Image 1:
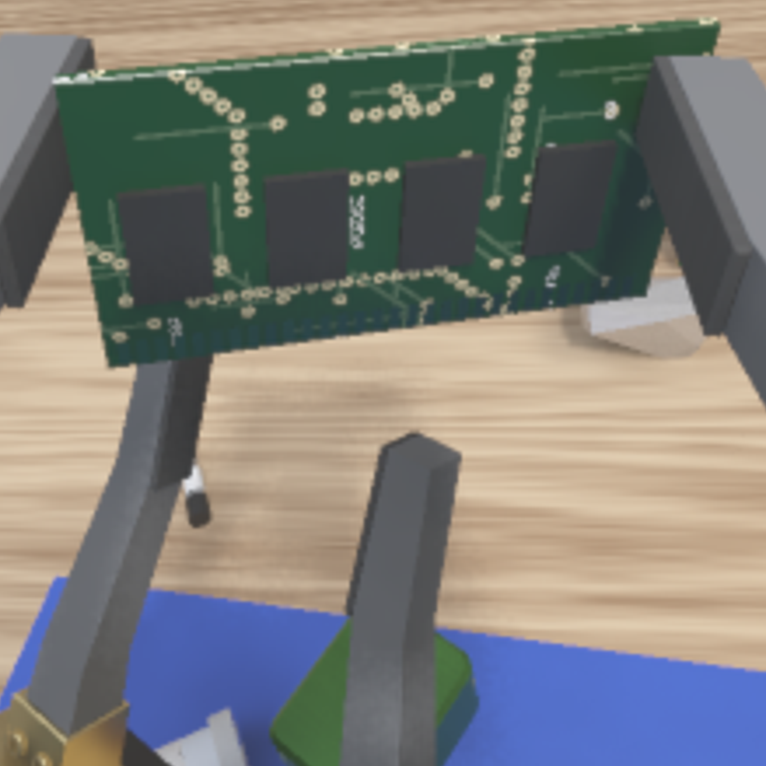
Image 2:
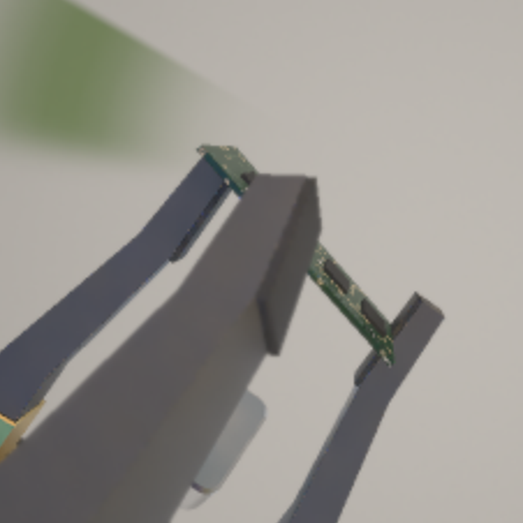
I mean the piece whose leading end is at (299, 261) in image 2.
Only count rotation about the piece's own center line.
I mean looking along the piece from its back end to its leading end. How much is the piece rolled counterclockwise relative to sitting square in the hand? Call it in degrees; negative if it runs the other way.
14
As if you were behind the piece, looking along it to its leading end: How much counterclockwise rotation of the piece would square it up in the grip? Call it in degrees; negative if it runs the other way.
-14
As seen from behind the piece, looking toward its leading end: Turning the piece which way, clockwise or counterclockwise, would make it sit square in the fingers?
clockwise
